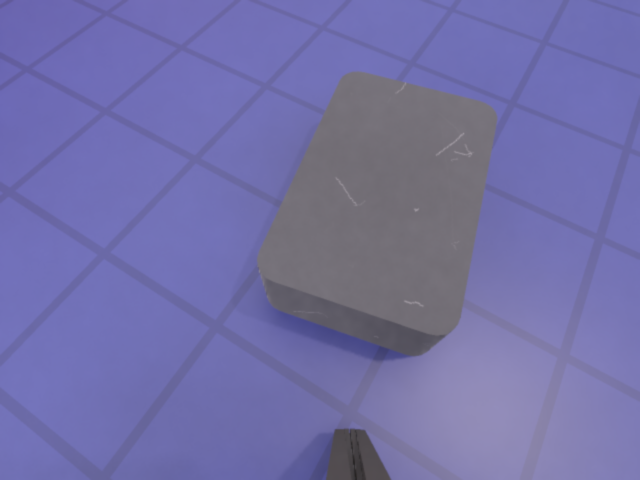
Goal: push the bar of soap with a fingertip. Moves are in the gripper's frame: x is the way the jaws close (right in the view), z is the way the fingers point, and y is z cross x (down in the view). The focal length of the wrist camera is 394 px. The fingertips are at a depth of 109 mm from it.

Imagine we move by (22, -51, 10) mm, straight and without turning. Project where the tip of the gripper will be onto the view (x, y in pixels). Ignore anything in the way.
(430, 250)

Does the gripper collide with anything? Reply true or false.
true

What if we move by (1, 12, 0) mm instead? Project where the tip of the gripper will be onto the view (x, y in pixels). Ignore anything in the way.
(350, 474)
